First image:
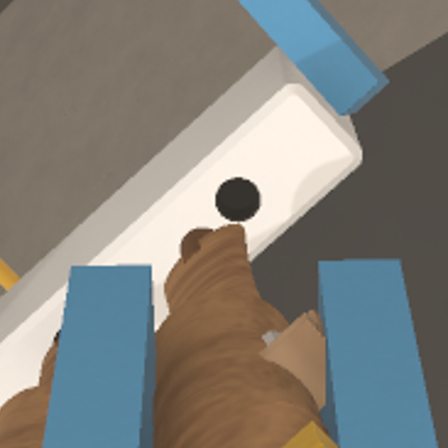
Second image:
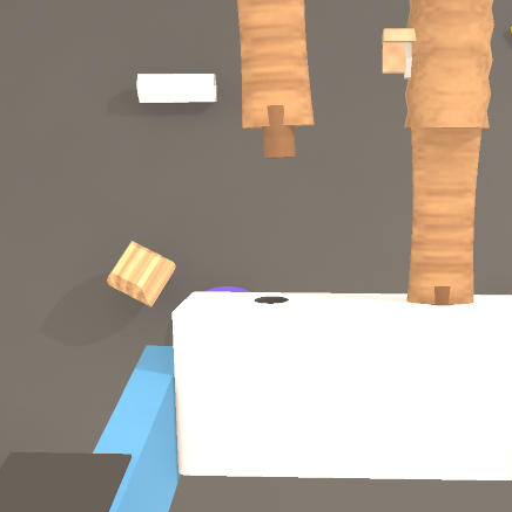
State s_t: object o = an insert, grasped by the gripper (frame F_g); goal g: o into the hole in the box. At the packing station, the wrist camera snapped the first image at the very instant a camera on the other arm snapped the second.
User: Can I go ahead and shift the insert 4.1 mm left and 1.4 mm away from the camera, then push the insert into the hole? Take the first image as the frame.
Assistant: Not yet. That move goes the wrong way. Swing the insert's rear end 4° left, pivoting on its tip. Shift the insert 4.1 mm right and 1.4 mm away from the camera. Then guide it straight in.
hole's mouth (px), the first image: (238, 199)
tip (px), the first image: (201, 247)
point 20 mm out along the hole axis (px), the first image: (239, 250)
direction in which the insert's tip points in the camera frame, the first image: [-0.07, -0.22, 0.97]
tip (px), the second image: (280, 157)
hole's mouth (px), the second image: (271, 299)
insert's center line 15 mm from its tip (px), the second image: (274, 57)
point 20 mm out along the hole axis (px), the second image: (269, 178)
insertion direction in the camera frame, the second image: [-0.01, 0.98, 0.20]
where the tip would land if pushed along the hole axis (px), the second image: (281, 305)
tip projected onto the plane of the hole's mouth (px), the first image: (204, 188)
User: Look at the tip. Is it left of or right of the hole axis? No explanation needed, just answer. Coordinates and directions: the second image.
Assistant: right
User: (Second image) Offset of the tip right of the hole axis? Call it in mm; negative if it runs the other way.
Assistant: 1.6
